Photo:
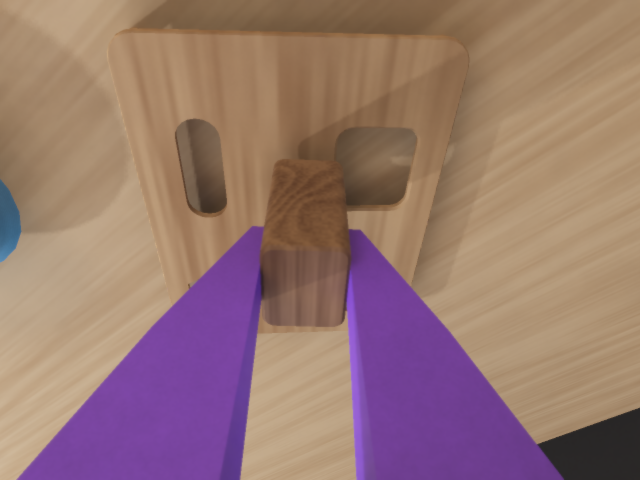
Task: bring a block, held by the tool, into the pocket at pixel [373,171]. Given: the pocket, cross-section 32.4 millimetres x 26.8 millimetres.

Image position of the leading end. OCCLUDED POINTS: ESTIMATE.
(307, 196)

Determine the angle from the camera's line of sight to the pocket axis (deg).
35.1

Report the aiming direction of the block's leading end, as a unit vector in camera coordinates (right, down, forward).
[-0.01, -0.60, 0.80]

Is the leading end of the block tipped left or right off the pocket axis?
Right

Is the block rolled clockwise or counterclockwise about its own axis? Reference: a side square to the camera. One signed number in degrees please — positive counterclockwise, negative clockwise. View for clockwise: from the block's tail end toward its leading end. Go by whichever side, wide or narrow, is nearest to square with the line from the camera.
0.0

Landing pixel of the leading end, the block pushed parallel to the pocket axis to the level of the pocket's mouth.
(306, 186)

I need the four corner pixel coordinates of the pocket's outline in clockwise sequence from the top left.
(338, 128), (421, 129), (404, 208), (332, 209)

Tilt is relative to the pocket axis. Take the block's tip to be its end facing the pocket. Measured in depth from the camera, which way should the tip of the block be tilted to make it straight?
Toward the camera

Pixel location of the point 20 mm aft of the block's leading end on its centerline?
(306, 231)

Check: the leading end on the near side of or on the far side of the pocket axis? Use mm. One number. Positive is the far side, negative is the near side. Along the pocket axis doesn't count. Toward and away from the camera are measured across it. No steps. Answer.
0.4
